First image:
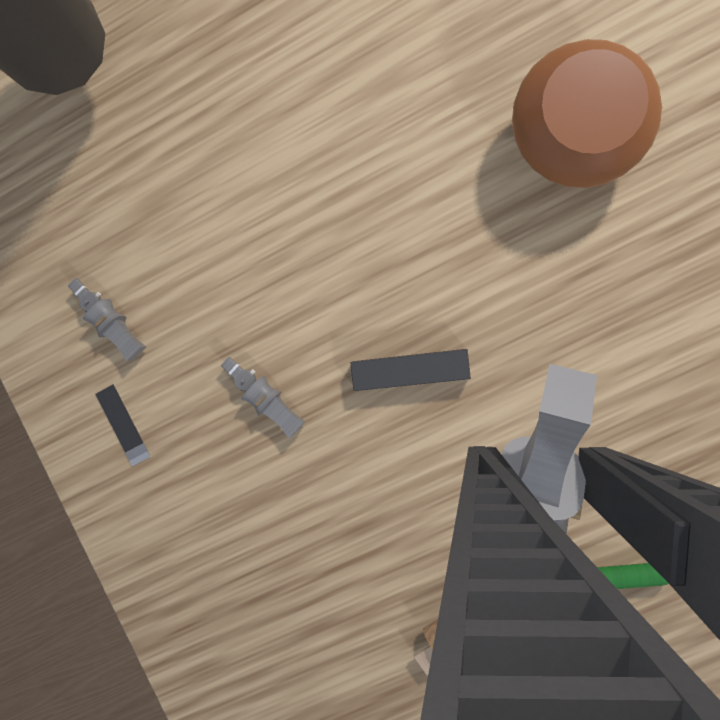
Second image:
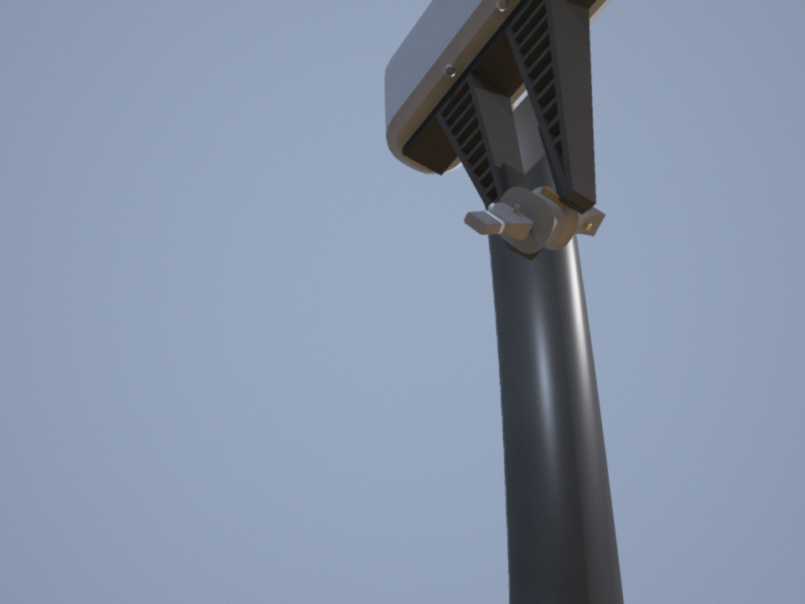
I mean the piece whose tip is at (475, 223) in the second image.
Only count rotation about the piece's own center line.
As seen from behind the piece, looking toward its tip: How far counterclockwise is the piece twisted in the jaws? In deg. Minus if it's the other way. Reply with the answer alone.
-21
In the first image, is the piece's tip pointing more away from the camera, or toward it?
away
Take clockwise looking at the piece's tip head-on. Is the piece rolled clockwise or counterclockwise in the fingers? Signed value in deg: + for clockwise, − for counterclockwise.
-21
